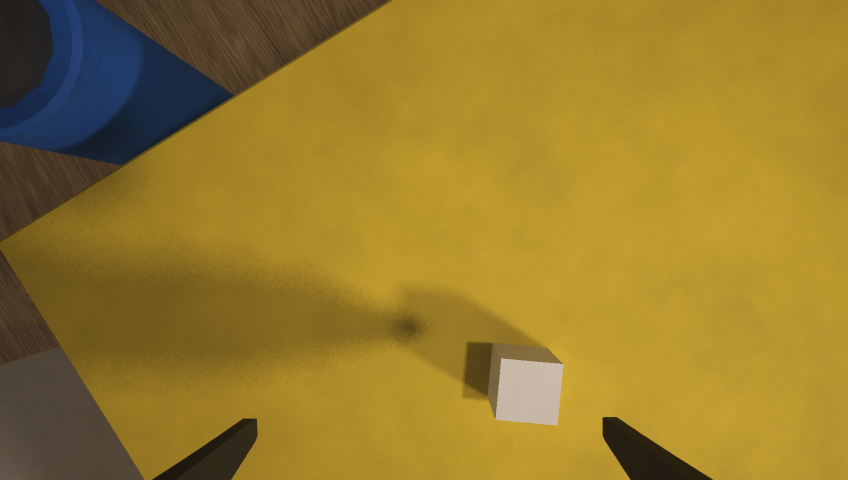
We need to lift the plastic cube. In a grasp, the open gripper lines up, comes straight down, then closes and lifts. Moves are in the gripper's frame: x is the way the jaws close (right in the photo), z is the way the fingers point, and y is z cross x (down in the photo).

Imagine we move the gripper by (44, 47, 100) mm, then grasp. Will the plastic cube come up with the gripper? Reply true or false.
false
